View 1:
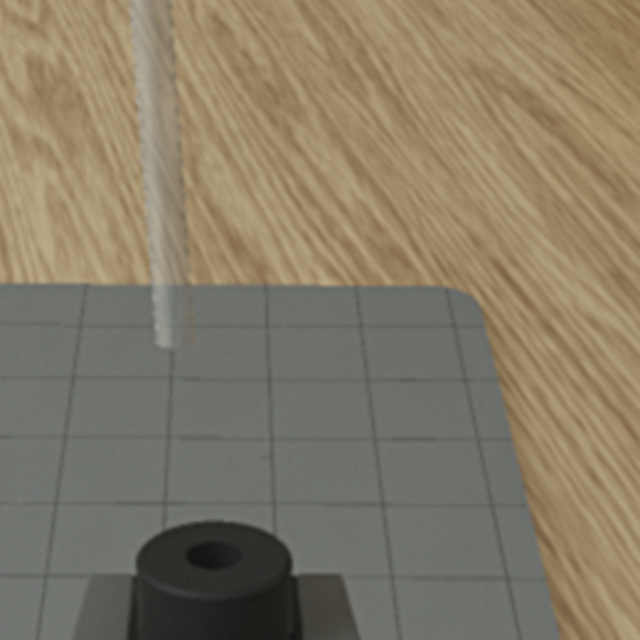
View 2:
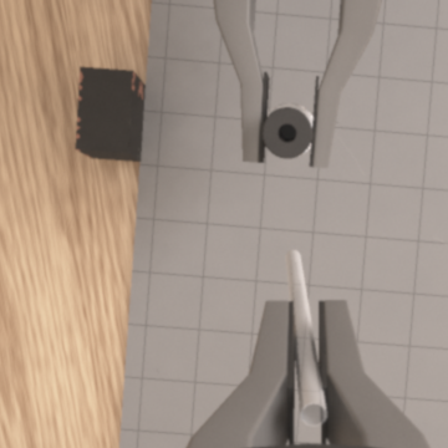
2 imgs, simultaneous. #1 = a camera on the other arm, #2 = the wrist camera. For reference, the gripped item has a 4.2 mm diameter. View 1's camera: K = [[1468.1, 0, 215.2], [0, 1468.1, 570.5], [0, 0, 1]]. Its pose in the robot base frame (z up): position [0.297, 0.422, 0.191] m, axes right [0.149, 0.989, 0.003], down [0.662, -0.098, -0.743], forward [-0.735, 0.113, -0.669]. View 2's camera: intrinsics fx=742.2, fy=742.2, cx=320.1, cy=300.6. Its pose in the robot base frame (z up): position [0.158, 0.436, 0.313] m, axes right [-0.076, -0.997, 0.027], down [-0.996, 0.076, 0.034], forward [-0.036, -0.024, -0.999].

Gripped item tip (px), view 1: (176, 341)
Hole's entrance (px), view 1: (213, 555)
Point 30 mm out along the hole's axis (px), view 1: (210, 230)
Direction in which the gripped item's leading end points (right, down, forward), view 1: [0.06, 0.90, 0.44]
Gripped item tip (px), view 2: (292, 257)
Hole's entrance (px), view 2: (287, 133)
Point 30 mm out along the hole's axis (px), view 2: (284, 136)
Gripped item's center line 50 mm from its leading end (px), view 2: (300, 315)
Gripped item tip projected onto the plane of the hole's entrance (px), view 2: (293, 252)
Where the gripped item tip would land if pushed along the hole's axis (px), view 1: (177, 407)

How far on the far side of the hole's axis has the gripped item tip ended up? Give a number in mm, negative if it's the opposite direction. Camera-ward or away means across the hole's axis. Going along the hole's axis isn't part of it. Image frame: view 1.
34

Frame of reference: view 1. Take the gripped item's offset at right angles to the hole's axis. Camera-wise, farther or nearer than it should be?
Farther

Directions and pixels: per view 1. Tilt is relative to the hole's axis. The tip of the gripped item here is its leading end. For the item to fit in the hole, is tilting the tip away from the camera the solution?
Yes

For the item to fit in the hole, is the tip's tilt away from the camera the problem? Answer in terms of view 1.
No

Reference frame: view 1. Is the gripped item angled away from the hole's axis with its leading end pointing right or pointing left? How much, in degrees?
Right, 3 deg

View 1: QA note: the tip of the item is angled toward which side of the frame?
Right

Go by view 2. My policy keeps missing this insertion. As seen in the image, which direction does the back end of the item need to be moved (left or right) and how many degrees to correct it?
Left, 3 degrees

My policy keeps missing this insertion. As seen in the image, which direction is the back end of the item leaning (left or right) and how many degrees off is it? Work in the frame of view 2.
Right, 3 degrees
